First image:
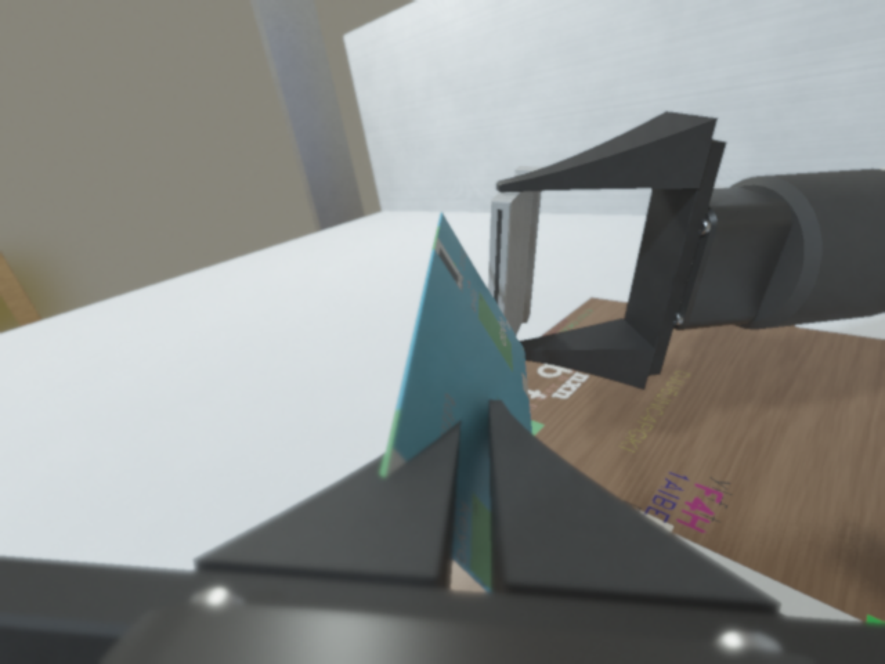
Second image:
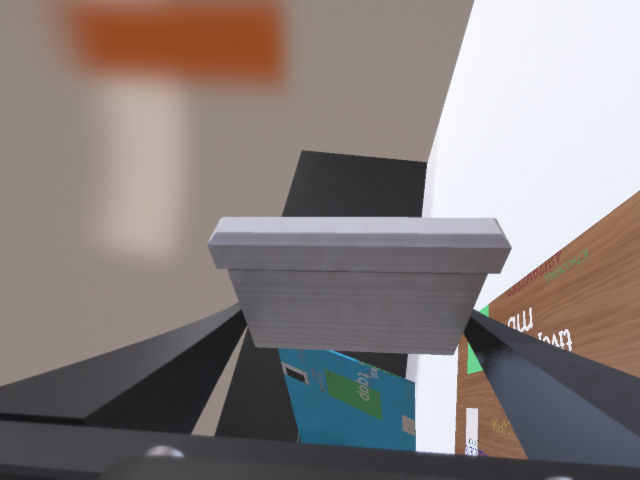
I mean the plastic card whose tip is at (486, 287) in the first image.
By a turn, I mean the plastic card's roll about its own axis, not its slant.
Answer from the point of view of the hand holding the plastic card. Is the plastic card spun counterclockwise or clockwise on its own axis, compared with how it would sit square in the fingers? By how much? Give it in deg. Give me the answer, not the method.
counterclockwise, 29°
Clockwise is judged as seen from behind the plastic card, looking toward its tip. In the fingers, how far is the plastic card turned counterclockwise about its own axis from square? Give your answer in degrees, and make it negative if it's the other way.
29
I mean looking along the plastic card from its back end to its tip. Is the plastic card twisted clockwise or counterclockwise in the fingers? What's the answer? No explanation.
counterclockwise
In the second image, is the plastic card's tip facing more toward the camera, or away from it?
toward
